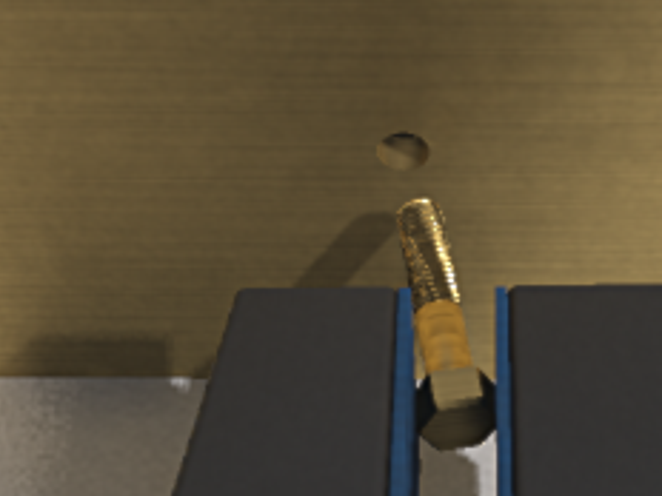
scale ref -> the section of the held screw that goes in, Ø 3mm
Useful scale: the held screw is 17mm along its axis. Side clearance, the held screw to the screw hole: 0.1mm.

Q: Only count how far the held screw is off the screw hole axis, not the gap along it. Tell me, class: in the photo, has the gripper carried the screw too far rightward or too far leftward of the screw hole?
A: It has carried it too far rightward.

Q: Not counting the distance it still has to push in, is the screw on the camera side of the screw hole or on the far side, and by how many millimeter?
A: On the far side, 2.8 mm.
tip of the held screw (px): (419, 214)
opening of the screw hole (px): (403, 151)
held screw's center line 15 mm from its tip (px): (454, 399)
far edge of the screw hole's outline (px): (403, 170)
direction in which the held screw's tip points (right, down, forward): [-0.16, -0.78, 0.60]
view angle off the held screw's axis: 47°
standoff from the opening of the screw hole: 2.7 mm
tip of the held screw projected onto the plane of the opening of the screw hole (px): (419, 184)
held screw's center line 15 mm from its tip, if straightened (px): (414, 402)
